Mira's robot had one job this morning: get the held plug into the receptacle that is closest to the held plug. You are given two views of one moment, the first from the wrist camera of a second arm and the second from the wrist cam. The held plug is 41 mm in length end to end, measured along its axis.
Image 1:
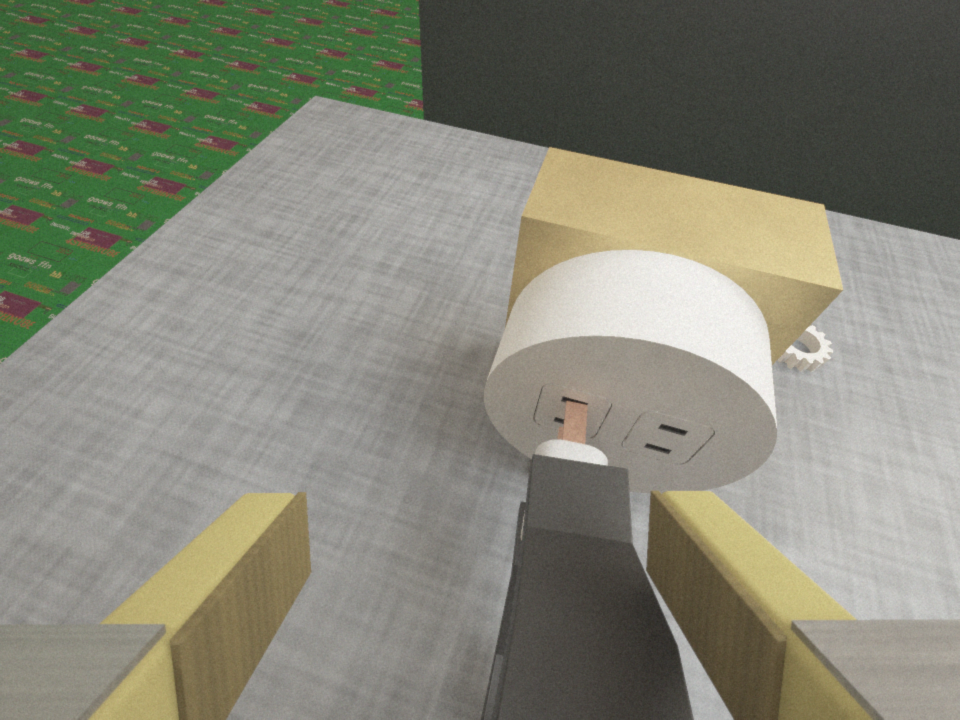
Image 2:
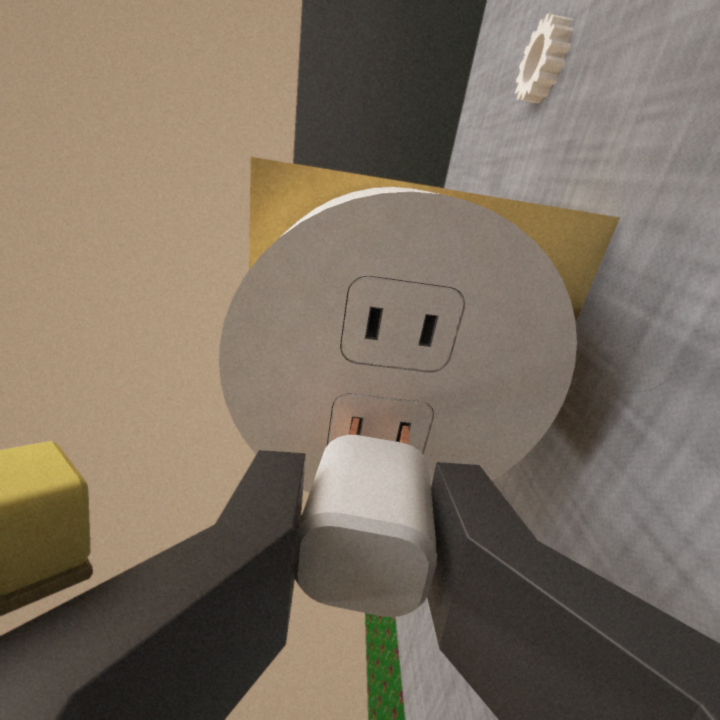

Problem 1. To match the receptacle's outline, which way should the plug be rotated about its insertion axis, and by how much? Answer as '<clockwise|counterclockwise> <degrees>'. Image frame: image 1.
clockwise 2
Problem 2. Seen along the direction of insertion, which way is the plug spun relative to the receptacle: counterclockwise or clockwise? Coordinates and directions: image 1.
It's spun counterclockwise.
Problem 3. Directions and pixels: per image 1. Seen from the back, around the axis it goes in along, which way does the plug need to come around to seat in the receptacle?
Clockwise
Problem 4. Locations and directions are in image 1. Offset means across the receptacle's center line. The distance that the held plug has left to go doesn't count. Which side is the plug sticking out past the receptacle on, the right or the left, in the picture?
right
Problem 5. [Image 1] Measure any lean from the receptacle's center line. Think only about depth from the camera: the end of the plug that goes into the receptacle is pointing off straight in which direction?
Away from the camera
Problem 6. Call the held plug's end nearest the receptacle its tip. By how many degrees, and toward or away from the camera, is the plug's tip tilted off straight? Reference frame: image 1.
8 degrees, away from the camera.
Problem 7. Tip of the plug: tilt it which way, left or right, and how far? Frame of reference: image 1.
5° to the right
